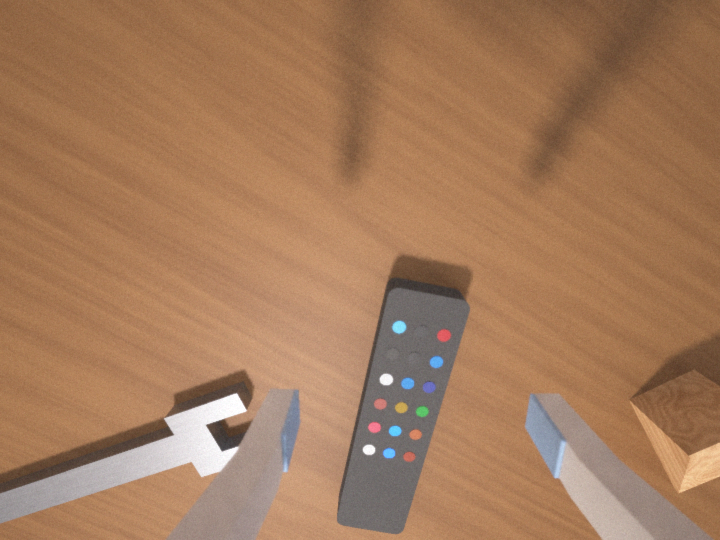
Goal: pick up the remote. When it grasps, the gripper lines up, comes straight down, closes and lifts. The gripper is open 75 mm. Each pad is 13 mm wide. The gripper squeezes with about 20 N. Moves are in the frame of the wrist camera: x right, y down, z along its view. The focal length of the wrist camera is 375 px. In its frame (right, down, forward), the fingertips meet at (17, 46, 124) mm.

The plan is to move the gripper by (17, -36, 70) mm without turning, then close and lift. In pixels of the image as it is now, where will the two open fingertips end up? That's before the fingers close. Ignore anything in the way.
(353, 286) and (498, 288)

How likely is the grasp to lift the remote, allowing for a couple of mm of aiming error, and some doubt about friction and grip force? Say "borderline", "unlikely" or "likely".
unlikely

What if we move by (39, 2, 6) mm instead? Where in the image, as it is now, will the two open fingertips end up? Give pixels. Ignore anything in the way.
(415, 405) and (633, 409)

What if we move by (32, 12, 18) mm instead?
(391, 419) and (590, 423)

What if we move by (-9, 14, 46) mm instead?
(297, 400) and (462, 403)

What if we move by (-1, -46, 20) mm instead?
(305, 268) and (501, 270)
